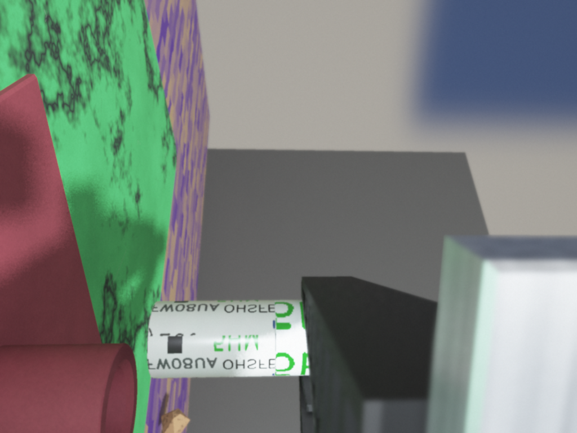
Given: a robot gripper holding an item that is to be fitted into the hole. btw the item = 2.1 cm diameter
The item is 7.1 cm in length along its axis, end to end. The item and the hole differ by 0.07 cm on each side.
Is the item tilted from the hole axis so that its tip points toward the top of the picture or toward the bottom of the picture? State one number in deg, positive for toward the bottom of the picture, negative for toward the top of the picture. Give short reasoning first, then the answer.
Tip at (154, 338)
30 mm back along its center line: (261, 337)
If it were straight, that would be at (261, 337)
The difference has a component of 0.0 px toward the top of the picture
At about 3.6 px/mm, that's 0.0 / 3.6 = 0.0 mm
Its tail end leans asin(0.0 / 30) = 0° that way
=> 0
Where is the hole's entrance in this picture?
(121, 410)
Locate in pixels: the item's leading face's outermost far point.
(161, 341)
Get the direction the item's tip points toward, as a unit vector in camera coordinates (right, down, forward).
[-1.00, 0.00, -0.07]
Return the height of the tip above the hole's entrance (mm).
7.4 mm
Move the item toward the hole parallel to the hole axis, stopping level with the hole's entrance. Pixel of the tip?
(128, 339)
